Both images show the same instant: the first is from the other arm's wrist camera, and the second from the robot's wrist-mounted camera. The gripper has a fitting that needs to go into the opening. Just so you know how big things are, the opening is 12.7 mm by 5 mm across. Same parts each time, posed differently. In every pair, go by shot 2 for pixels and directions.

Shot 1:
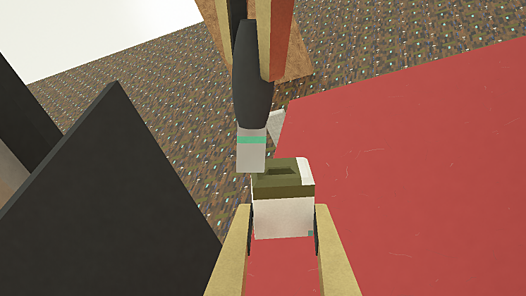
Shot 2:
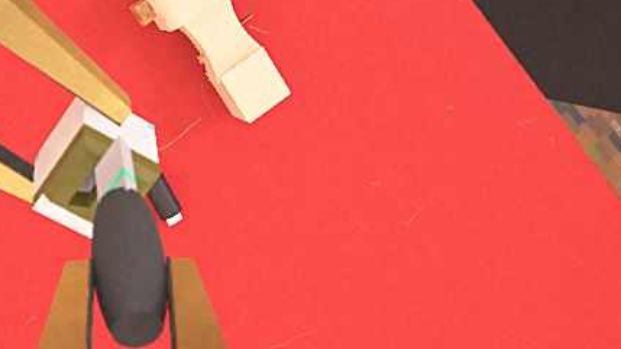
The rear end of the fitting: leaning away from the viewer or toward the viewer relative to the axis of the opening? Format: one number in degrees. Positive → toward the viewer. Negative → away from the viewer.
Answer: -7
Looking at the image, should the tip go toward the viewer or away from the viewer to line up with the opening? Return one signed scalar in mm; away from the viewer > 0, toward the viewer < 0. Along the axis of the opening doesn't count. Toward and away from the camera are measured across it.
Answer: 10.2
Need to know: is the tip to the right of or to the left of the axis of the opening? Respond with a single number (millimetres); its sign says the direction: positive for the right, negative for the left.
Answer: 5.8
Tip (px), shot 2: (113, 154)

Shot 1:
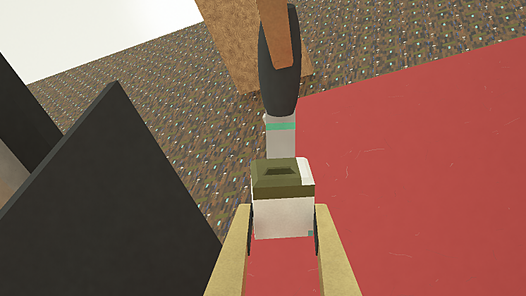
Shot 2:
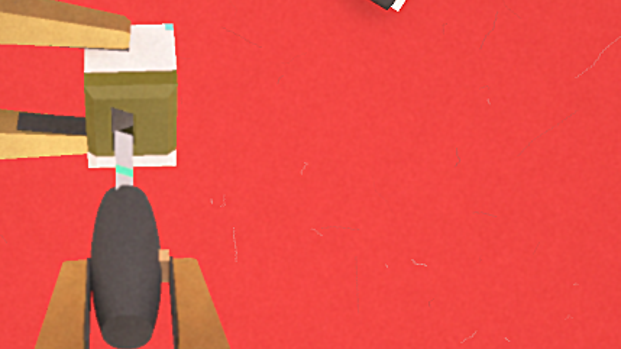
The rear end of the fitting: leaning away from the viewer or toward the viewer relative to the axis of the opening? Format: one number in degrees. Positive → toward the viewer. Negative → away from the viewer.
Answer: 0
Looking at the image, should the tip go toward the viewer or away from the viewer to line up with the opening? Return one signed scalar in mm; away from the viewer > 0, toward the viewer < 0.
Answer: -0.1
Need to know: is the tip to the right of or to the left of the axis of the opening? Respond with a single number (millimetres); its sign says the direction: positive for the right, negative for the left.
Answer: 0.2
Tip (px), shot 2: (124, 148)
